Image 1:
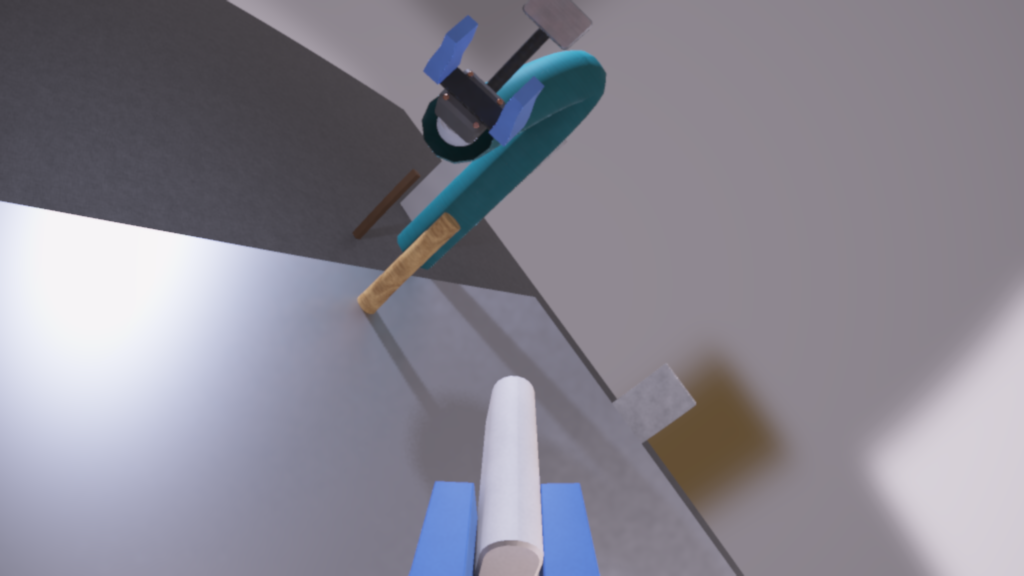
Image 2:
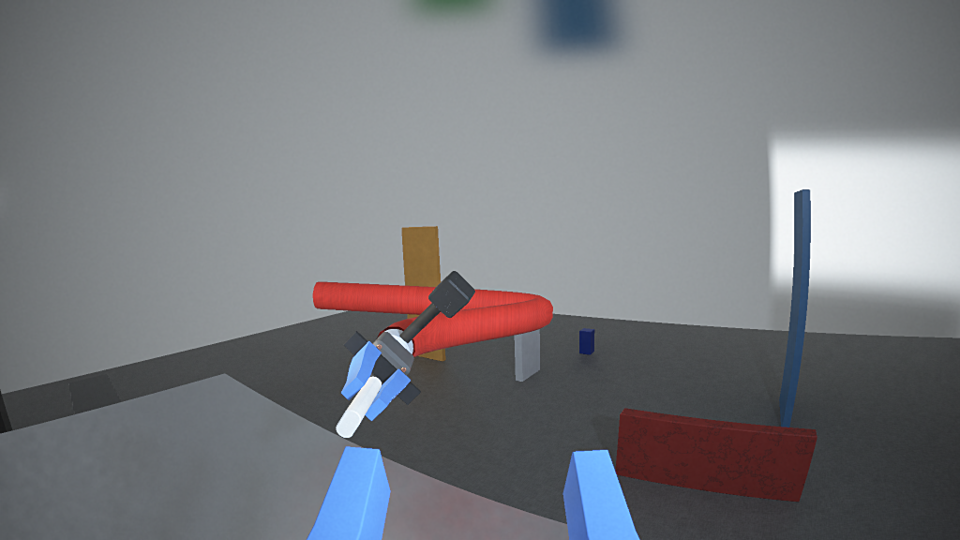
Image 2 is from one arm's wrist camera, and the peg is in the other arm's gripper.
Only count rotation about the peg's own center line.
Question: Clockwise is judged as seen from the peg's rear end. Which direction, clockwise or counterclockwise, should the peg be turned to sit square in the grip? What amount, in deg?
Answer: counterclockwise, 11 deg
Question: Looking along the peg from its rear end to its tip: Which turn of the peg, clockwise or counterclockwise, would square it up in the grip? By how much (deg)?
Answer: counterclockwise, 11 deg
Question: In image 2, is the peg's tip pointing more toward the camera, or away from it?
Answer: toward
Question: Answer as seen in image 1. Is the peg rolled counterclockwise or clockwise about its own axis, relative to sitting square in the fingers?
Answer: clockwise
